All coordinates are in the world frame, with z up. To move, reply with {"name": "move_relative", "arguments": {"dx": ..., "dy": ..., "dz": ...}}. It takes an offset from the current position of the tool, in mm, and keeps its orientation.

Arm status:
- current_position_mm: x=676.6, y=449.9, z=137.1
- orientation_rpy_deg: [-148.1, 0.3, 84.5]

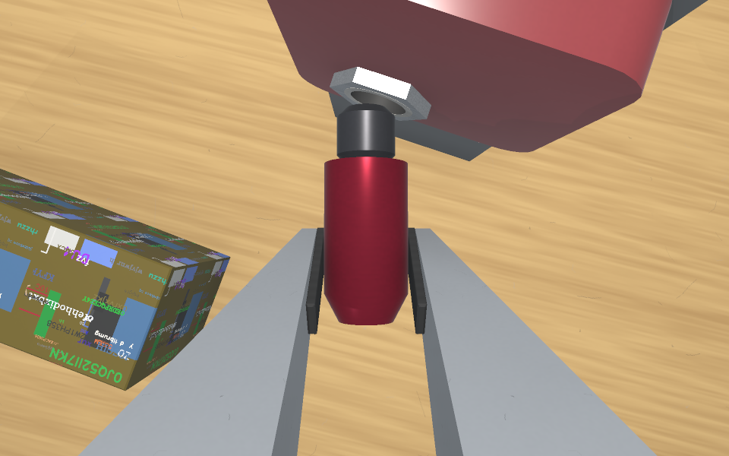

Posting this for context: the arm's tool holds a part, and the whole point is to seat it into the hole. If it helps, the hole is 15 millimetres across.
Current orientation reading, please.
[-148.1, 0.3, 84.5]
